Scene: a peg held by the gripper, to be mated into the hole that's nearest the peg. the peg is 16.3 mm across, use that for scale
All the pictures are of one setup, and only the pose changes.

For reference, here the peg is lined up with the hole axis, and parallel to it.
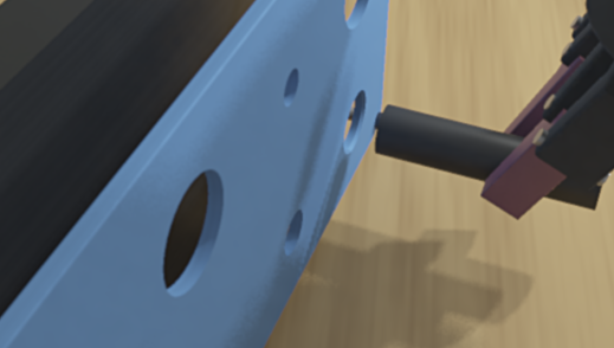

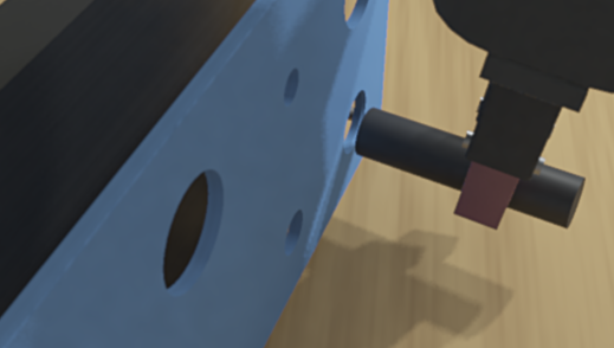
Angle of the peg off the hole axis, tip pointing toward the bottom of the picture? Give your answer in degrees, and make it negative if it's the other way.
-4
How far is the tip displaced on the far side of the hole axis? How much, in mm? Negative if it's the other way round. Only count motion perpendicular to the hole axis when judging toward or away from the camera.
1.8
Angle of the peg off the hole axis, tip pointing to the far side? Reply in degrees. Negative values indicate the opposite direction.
6
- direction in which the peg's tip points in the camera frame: [-0.89, -0.32, 0.32]
